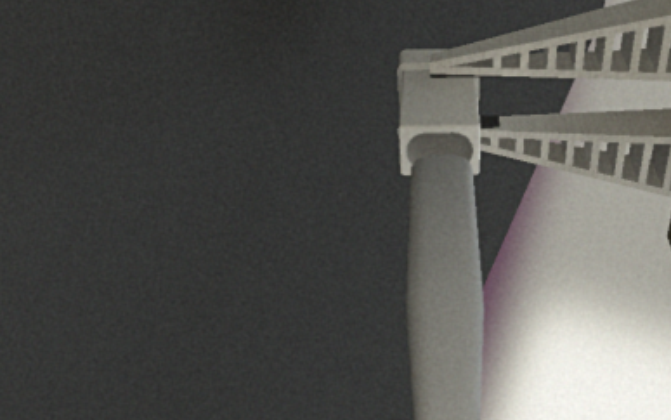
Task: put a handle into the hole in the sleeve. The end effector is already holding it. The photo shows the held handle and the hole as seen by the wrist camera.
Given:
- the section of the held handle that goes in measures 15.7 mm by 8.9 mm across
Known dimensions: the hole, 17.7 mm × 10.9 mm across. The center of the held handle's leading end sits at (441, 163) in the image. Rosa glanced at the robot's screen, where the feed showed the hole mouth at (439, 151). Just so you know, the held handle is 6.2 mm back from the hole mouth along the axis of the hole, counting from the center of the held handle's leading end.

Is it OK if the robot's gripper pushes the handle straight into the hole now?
Yes. It's lined up and straight, so guide it straight in.
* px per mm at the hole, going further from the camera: 3.4
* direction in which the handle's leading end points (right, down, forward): [-0.02, -0.65, 0.76]
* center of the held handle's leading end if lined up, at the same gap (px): (439, 163)
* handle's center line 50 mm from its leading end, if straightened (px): (443, 283)
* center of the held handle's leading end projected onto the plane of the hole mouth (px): (441, 152)
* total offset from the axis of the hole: 0 mm
